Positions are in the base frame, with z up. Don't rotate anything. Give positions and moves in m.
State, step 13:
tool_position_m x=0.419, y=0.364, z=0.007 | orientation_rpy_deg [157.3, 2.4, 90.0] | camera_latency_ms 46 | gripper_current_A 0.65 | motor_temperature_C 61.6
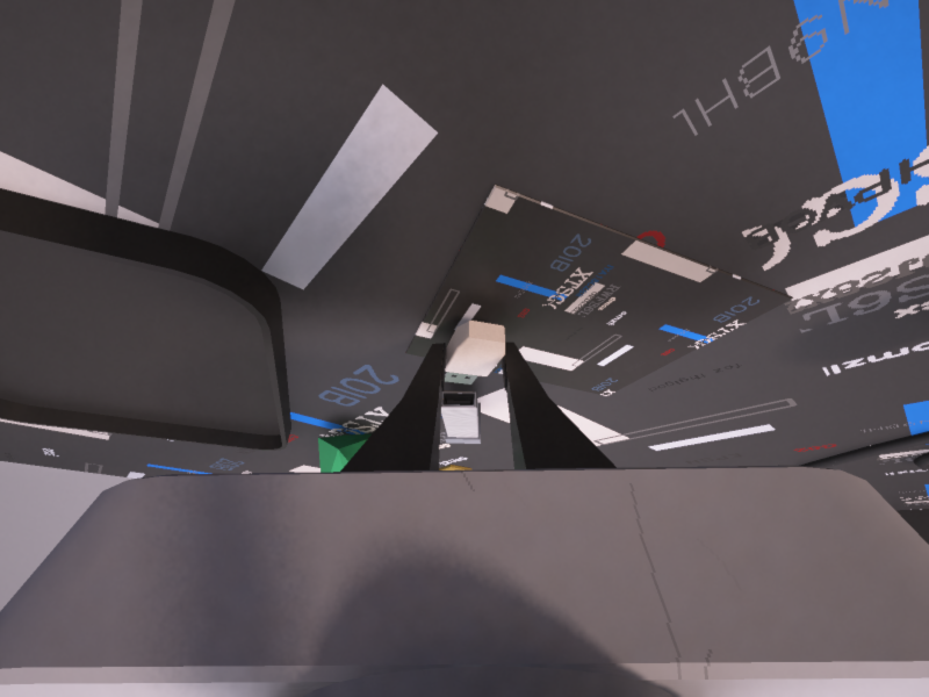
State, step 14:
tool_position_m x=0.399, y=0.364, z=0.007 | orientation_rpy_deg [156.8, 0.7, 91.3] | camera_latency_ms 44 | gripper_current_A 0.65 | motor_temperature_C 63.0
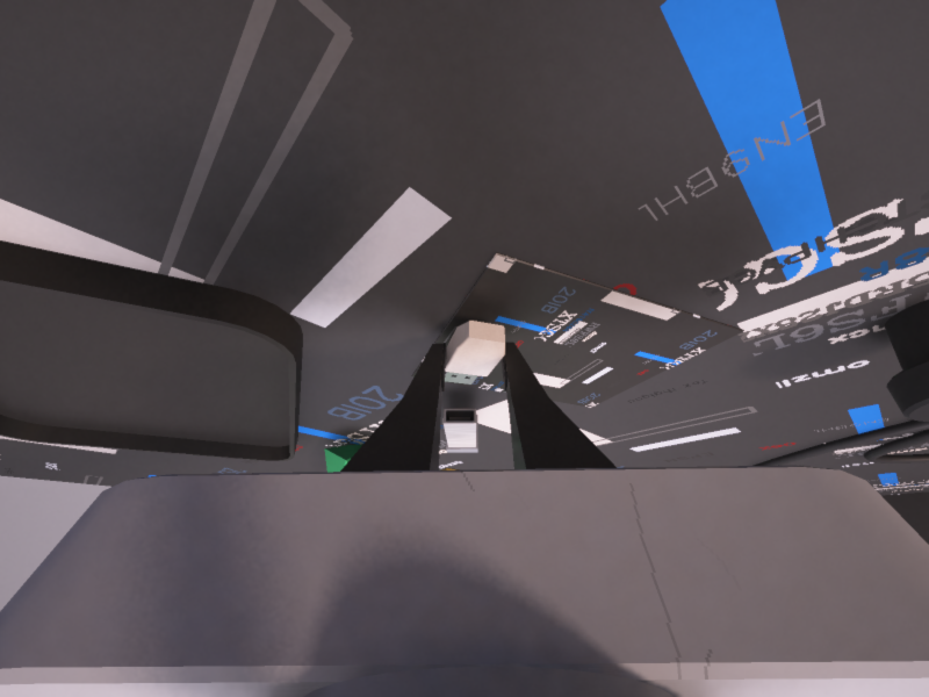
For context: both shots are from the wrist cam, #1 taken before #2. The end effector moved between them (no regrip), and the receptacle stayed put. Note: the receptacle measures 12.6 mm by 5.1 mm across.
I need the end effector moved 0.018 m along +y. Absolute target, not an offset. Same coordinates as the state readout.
x=0.399, y=0.382, z=0.007
